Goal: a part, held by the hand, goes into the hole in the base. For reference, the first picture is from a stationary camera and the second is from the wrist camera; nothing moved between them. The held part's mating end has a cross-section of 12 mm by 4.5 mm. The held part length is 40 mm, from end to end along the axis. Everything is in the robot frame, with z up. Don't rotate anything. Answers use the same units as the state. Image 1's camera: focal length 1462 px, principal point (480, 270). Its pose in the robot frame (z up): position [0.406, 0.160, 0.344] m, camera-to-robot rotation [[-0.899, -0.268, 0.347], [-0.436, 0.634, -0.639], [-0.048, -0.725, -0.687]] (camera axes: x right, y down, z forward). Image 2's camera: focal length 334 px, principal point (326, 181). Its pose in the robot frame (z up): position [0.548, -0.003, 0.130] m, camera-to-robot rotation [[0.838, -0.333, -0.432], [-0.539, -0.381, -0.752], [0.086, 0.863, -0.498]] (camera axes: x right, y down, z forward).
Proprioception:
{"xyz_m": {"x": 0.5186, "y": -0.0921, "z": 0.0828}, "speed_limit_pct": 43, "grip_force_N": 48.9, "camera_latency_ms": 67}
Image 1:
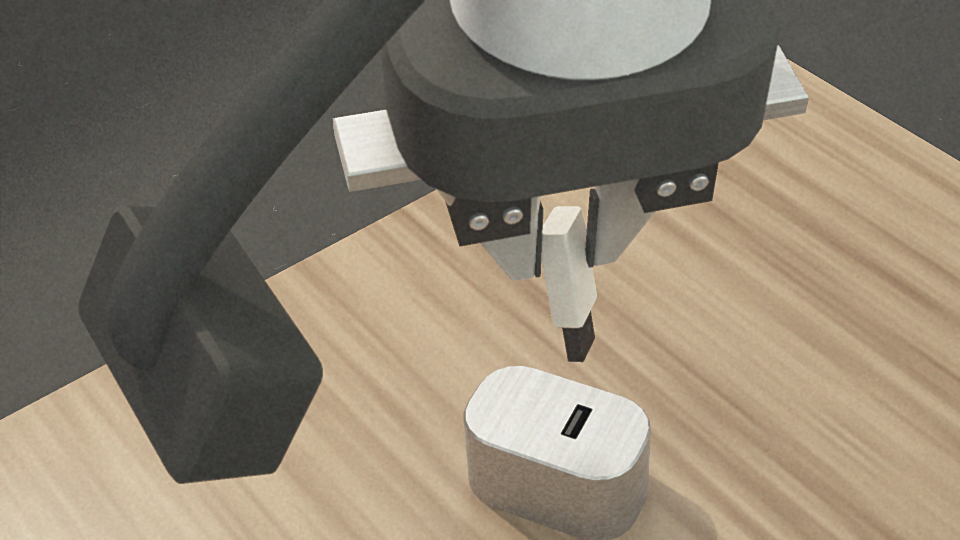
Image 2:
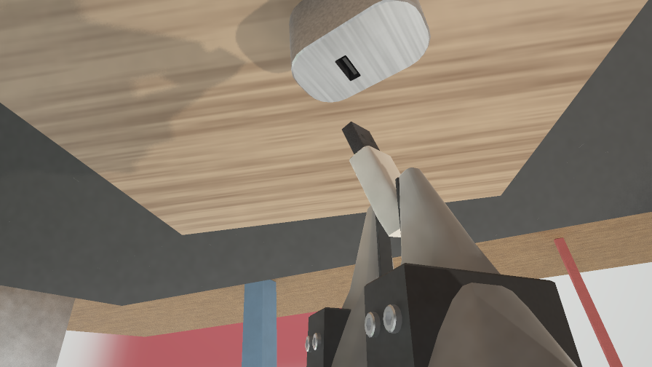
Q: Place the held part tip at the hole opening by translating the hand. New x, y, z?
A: {"x": 0.5199, "y": -0.0915, "z": 0.0536}
